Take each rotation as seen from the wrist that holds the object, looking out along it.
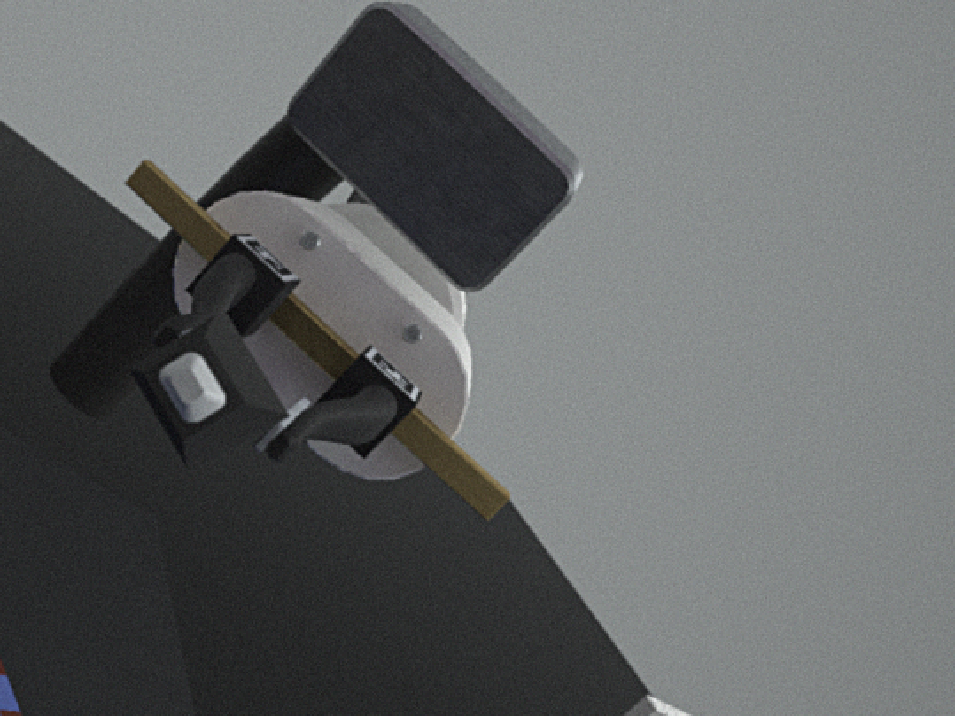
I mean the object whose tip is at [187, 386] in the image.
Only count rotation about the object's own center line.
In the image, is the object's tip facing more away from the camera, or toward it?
toward
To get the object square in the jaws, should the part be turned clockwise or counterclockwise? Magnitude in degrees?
clockwise, 15 degrees
